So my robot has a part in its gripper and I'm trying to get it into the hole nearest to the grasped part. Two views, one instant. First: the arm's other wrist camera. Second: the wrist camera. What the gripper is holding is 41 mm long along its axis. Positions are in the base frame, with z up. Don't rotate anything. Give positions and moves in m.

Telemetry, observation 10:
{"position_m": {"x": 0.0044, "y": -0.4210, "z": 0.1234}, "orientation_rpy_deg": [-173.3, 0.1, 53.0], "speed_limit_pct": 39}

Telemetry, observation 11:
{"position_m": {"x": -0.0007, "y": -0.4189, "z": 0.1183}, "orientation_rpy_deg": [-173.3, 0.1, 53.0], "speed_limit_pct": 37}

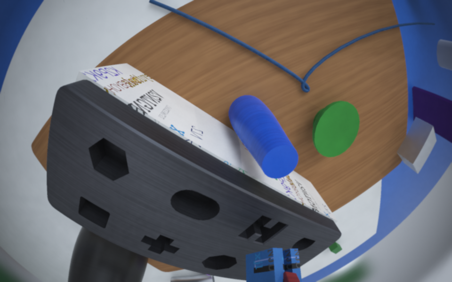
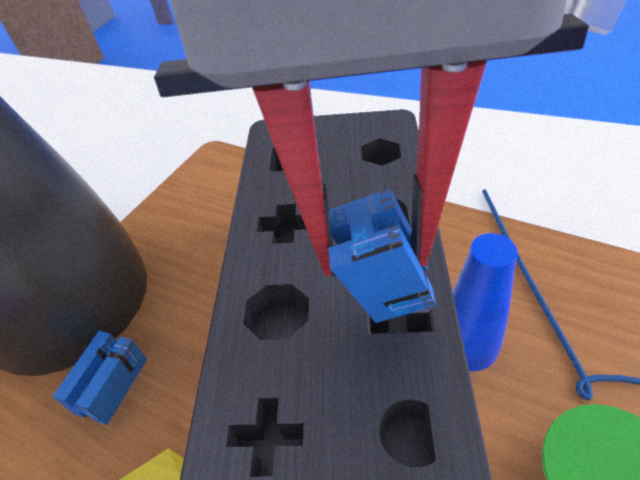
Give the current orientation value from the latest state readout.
[-173.3, 0.1, 53.0]

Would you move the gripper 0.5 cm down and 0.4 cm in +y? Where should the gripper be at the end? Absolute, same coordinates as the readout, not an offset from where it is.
{"x": -0.0007, "y": -0.4149, "z": 0.1133}
